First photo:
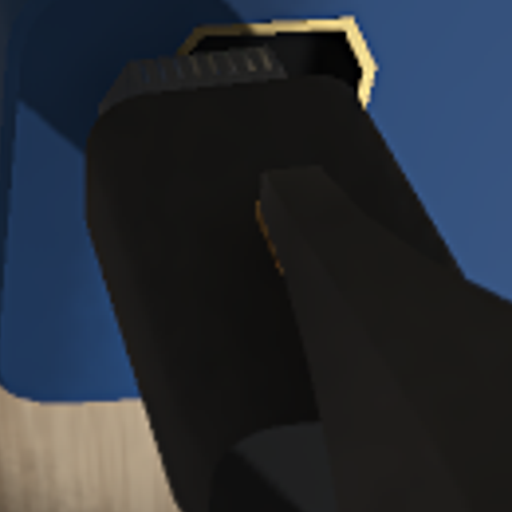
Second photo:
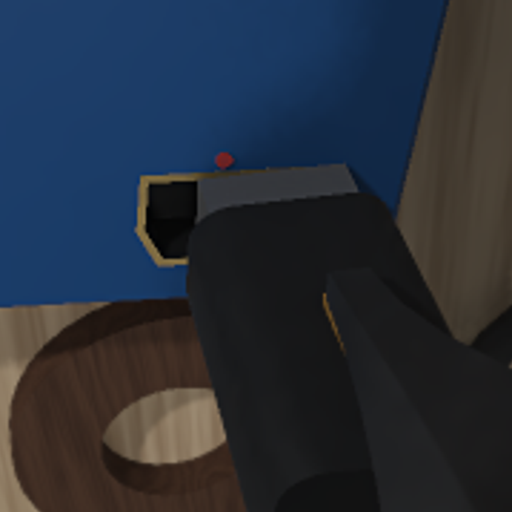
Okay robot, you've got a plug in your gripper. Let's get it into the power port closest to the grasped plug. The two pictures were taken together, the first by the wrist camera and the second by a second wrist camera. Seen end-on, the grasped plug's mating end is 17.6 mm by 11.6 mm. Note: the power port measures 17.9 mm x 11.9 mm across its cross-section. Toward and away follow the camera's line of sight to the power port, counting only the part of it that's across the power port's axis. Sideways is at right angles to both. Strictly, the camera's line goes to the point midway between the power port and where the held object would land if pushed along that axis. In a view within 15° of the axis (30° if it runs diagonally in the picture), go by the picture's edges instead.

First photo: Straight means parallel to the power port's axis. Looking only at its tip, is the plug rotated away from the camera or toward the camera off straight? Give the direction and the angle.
Away from the camera, 2°

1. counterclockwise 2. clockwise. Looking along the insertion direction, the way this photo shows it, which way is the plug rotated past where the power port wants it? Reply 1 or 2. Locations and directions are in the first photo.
1

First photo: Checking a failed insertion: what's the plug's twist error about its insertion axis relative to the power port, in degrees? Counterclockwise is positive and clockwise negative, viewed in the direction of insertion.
4°

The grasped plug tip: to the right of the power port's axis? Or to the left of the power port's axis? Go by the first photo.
Left
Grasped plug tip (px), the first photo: (193, 106)
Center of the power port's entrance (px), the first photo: (262, 87)
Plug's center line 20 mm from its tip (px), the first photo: (253, 241)
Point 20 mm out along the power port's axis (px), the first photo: (329, 228)
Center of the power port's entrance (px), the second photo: (216, 218)
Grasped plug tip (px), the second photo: (267, 208)
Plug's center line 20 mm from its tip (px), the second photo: (309, 316)
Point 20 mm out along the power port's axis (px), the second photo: (252, 322)
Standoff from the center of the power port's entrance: 0.4 mm
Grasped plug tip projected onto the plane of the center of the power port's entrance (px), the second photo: (266, 206)
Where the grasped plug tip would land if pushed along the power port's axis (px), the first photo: (192, 103)
